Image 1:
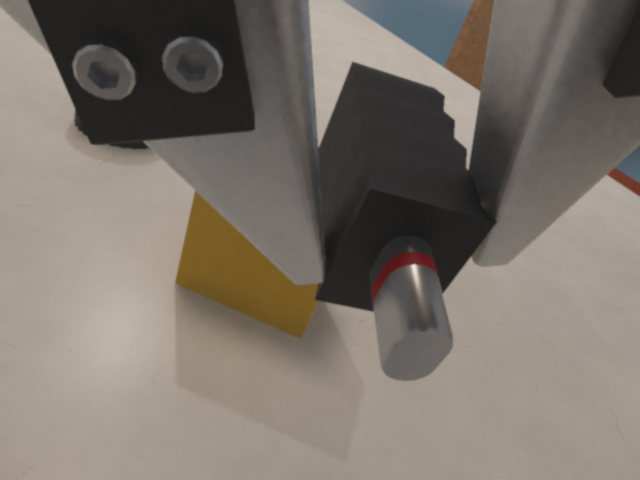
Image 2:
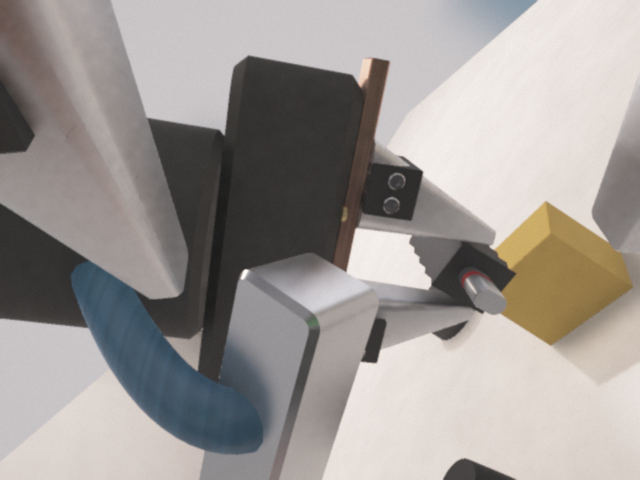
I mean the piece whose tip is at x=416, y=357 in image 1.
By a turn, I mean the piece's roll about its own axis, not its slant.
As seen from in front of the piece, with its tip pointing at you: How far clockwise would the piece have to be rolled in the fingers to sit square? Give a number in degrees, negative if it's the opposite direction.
-22

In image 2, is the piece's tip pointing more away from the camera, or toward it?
toward

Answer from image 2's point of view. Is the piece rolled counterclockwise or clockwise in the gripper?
clockwise
